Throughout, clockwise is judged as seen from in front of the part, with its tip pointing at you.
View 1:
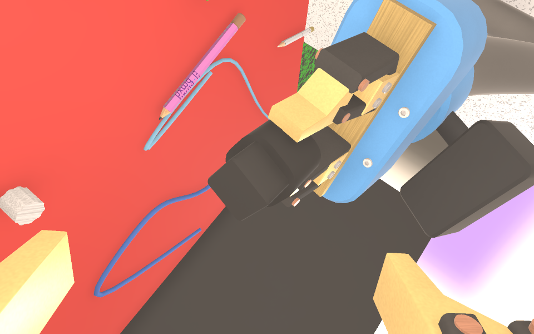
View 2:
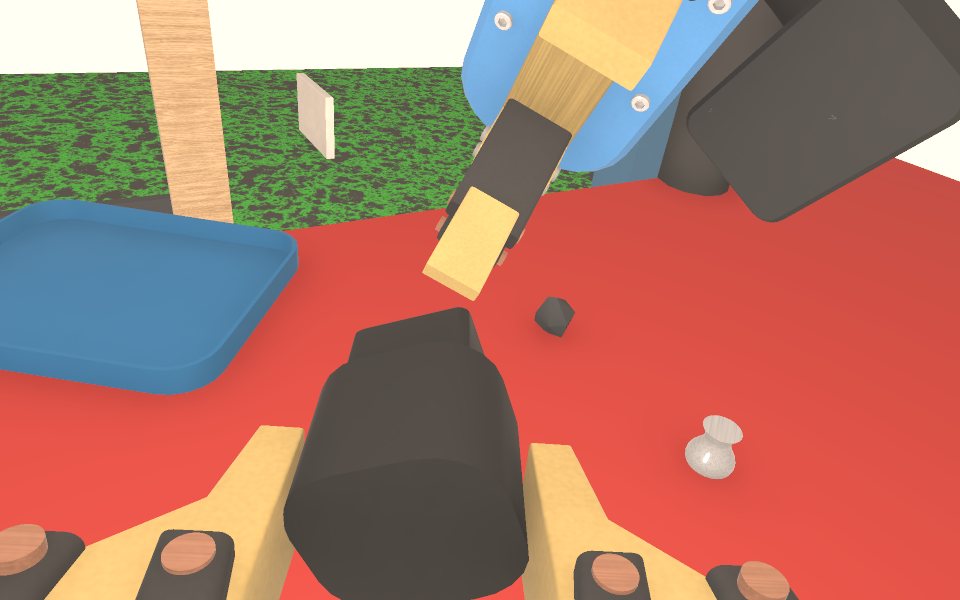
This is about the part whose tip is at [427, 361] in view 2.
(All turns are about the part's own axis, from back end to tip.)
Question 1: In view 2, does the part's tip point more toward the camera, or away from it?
Away

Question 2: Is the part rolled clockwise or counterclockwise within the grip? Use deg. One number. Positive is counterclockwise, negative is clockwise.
-22

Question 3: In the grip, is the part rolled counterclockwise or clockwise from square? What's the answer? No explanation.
Clockwise
